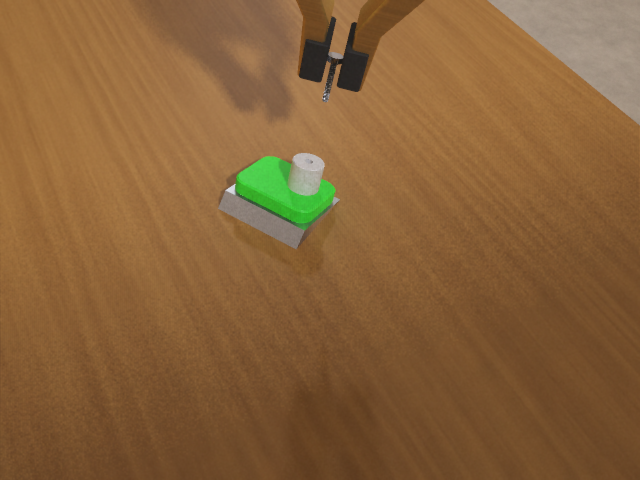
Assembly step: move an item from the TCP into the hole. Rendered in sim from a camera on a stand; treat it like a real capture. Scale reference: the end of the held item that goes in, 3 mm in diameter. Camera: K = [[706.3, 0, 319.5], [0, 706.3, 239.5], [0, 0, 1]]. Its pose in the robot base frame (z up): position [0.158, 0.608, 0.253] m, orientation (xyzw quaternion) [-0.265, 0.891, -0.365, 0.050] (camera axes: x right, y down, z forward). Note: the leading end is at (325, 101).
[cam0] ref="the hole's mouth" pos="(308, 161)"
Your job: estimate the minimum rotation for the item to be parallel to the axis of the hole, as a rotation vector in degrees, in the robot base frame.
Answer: [0, 0, 0]
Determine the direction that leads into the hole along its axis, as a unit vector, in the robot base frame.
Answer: [0.00, 0.21, -0.98]
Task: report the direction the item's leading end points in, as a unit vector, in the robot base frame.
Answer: [0.00, 0.20, -0.98]
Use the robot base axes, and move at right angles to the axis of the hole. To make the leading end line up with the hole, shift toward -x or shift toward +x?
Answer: +x
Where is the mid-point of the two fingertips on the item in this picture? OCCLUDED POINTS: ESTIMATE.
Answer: (332, 70)
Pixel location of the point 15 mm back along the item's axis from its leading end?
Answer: (332, 71)
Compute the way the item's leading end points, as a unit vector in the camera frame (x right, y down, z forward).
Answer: [-0.21, 0.78, 0.59]
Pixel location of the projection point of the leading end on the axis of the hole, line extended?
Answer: (323, 100)
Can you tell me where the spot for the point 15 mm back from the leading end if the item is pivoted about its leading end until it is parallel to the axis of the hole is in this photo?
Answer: (332, 71)
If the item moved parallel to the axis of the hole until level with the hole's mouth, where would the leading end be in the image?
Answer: (310, 161)
